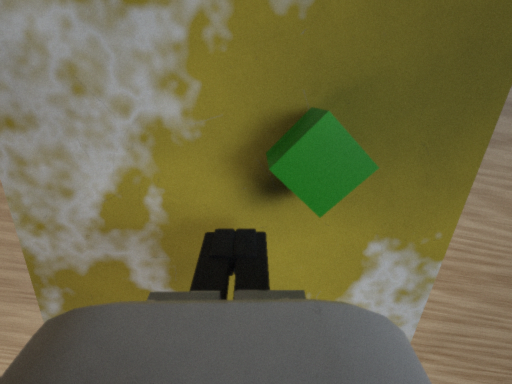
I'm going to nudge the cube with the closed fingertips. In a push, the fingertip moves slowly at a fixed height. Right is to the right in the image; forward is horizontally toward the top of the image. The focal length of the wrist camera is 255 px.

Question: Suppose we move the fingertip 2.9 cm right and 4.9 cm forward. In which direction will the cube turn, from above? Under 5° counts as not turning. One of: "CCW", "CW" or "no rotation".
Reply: CW
